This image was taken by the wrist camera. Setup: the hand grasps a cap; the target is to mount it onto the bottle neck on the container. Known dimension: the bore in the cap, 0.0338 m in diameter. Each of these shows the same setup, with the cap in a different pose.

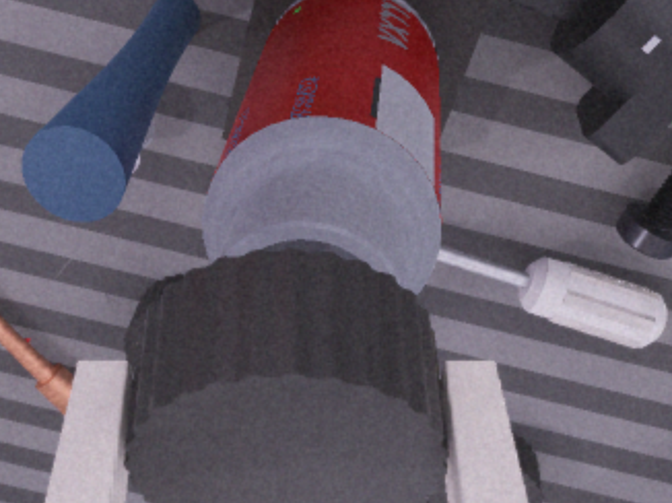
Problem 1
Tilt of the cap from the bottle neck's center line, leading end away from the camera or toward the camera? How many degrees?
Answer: toward, 14°

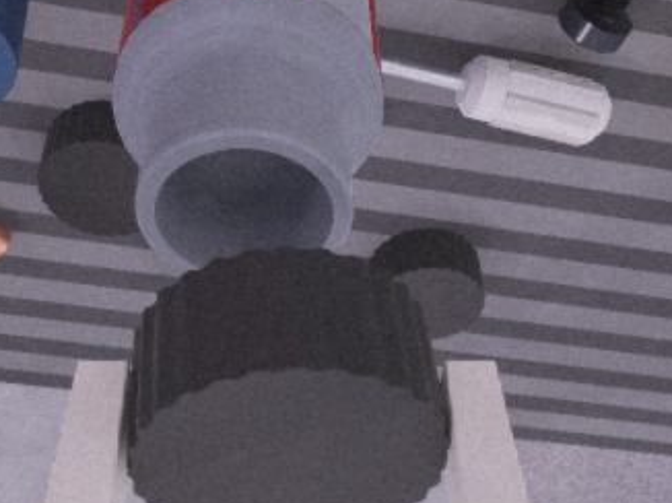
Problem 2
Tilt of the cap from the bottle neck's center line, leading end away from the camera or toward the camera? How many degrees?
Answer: away, 2°

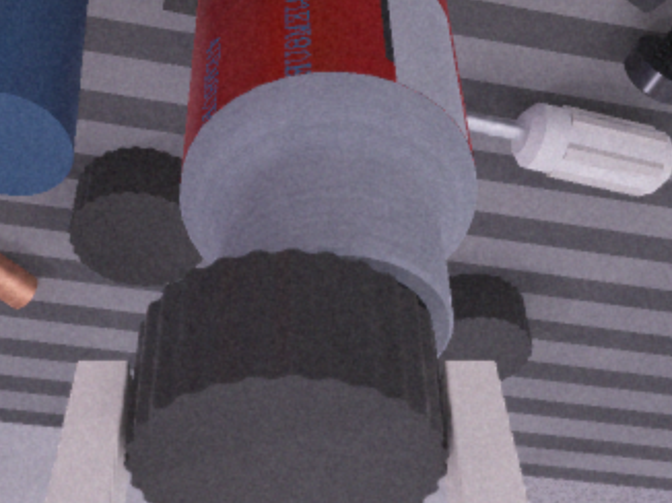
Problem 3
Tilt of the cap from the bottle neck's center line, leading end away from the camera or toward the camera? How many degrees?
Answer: 0°

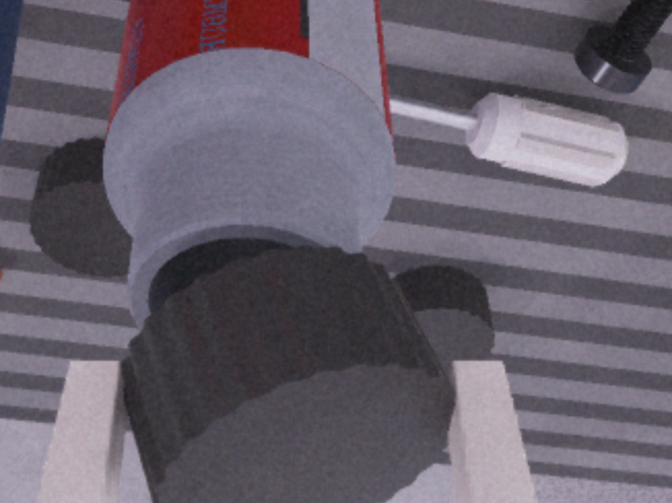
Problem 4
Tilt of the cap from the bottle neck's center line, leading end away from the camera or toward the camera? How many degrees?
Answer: 0°

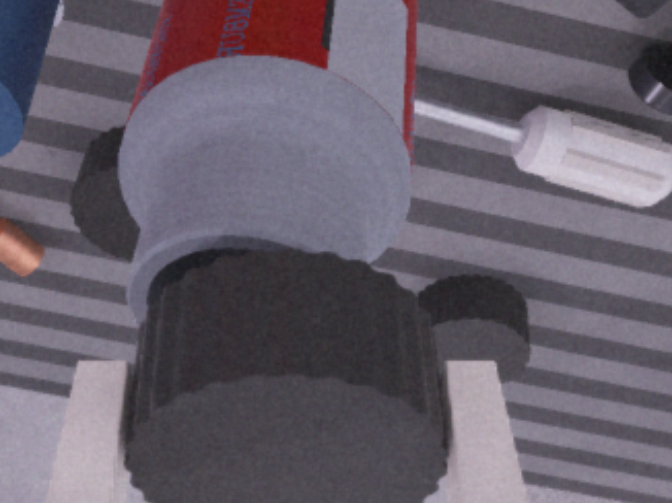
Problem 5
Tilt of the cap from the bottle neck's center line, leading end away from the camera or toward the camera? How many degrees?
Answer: away, 1°

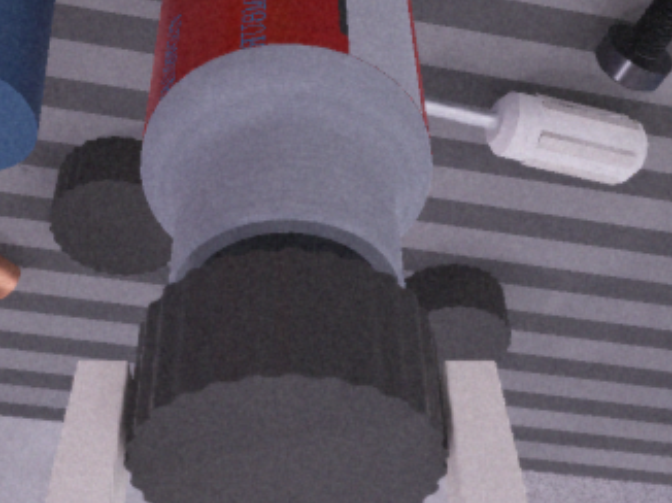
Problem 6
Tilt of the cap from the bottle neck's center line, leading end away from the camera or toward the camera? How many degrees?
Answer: 0°

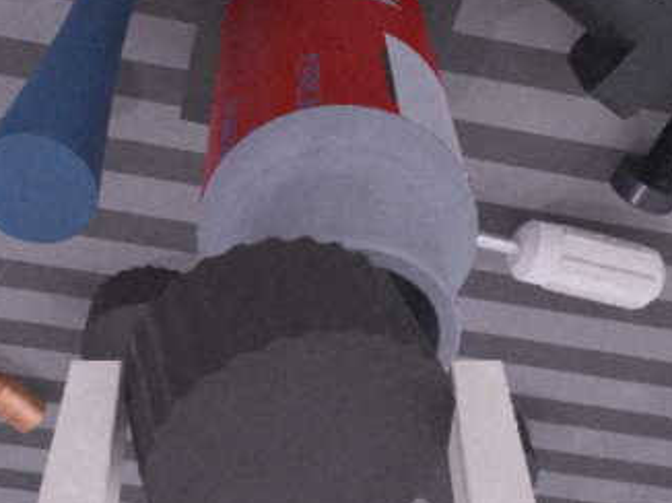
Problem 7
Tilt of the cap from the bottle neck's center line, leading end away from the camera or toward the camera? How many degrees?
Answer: toward, 1°

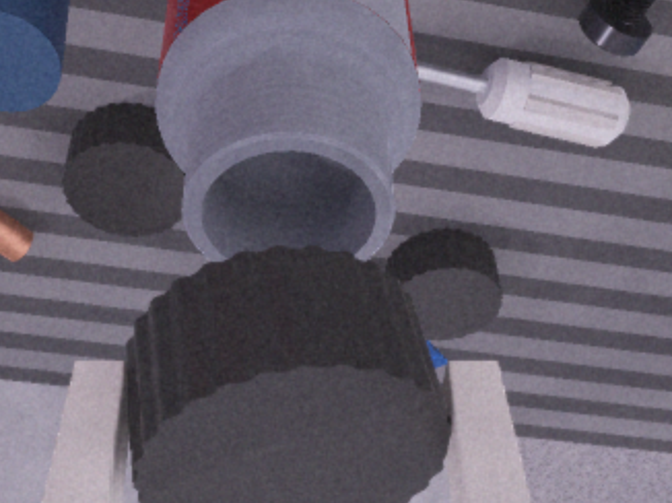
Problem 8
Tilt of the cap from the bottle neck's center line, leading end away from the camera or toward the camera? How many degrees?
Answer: away, 2°
